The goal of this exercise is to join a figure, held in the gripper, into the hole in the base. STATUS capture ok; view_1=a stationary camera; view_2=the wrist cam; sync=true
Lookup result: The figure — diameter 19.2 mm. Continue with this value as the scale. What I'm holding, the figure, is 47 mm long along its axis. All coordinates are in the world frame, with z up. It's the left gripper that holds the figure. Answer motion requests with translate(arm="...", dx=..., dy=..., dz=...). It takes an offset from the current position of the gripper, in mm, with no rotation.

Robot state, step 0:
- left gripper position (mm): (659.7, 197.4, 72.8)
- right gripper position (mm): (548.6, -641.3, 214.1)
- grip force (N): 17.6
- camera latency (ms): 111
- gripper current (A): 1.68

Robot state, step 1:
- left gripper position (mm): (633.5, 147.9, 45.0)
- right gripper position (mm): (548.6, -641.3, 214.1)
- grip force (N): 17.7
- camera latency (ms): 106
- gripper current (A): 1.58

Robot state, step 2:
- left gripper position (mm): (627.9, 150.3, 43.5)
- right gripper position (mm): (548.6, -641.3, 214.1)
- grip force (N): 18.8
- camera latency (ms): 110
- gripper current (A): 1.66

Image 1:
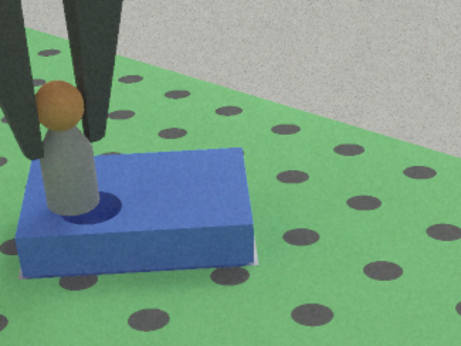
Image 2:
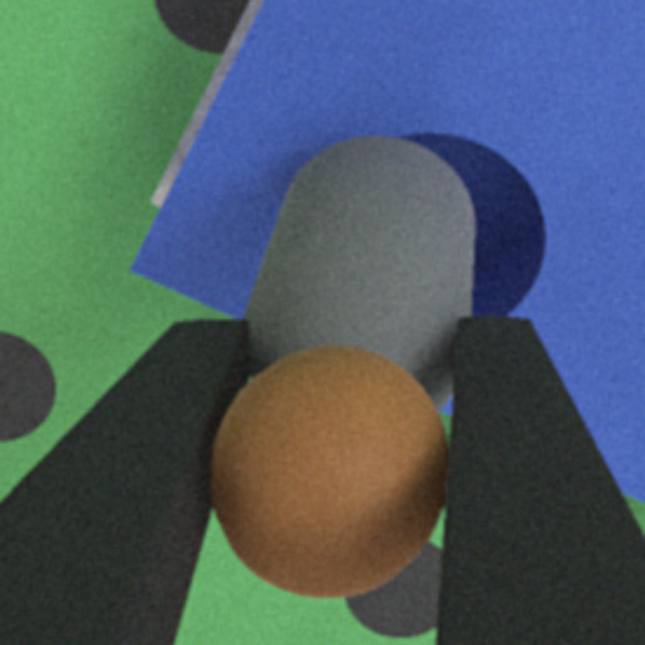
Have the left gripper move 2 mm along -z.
translate(arm="left", dx=0.0, dy=0.0, dz=-2.0)
